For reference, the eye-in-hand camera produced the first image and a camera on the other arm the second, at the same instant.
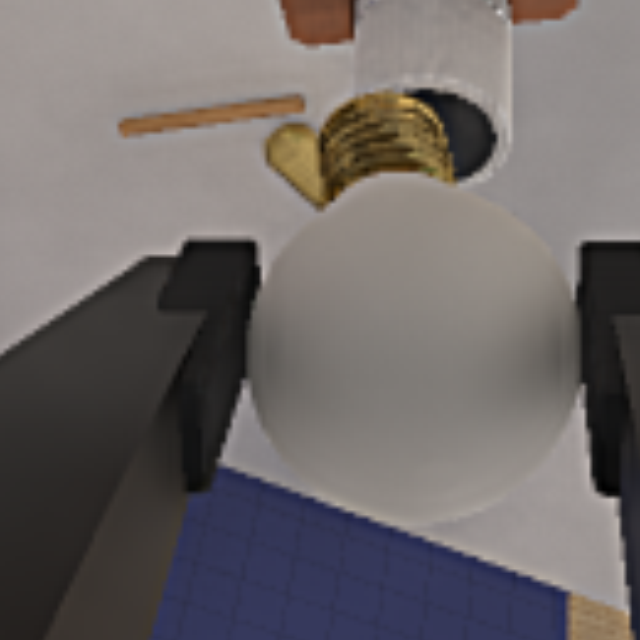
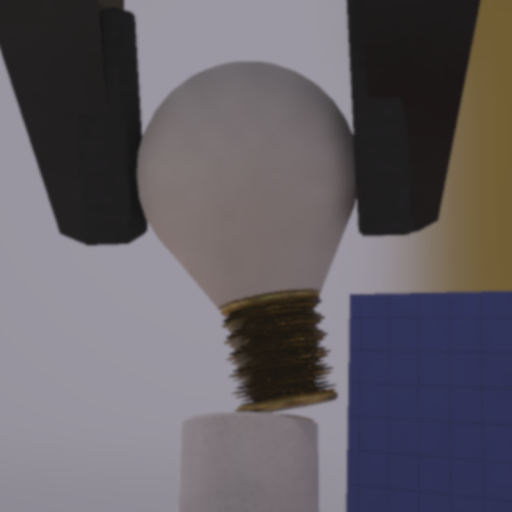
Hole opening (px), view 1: (428, 139)
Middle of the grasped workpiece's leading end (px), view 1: (380, 141)
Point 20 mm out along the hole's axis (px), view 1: (421, 306)
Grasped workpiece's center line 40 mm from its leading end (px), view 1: (435, 472)
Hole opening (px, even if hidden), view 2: (249, 421)
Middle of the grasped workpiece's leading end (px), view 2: (287, 408)
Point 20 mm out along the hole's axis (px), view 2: (252, 247)
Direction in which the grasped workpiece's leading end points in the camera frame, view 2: [0.16, 0.93, -0.32]
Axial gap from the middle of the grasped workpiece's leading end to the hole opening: 1.2 mm
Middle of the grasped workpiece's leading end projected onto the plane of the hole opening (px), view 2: (287, 419)
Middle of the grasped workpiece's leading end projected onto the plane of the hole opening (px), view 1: (380, 131)
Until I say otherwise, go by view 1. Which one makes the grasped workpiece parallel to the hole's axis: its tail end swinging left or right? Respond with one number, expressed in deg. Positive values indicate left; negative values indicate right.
8
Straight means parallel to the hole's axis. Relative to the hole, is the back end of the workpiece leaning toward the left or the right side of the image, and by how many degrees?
Toward the right side, 8 degrees
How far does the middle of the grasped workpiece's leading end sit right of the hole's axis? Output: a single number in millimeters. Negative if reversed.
-4.4
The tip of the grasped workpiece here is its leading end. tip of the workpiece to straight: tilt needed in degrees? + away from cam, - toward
-8°
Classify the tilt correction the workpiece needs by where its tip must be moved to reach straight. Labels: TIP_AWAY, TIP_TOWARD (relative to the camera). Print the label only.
TIP_TOWARD
